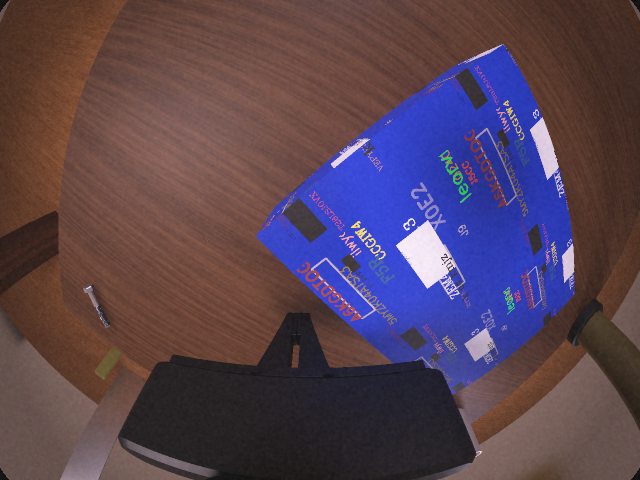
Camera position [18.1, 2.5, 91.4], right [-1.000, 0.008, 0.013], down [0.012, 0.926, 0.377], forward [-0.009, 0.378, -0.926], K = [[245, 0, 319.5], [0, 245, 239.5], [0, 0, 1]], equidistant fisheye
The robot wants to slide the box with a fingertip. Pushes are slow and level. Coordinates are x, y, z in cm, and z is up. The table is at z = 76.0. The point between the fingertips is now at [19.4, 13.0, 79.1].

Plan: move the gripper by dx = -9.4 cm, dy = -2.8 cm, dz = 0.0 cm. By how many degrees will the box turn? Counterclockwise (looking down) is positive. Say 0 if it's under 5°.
0
